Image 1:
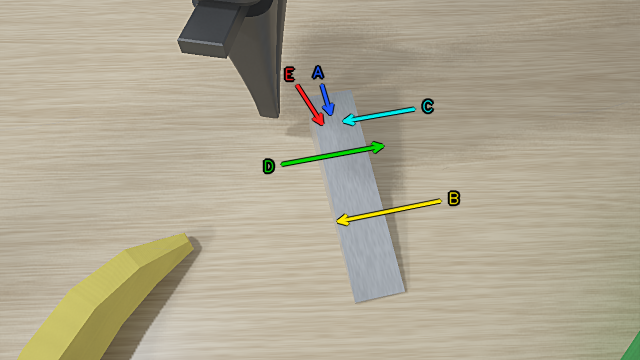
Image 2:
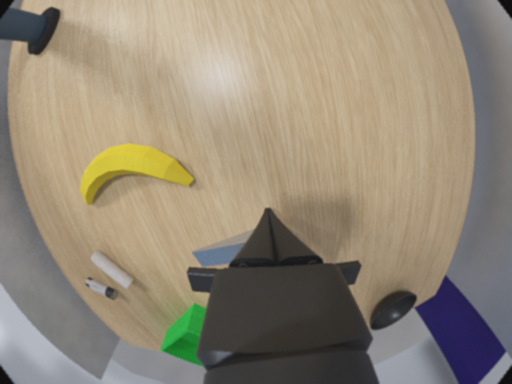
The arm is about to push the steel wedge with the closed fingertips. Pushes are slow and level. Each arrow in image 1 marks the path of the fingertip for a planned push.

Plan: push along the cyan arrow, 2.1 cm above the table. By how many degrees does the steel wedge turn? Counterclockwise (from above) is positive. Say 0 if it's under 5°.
12
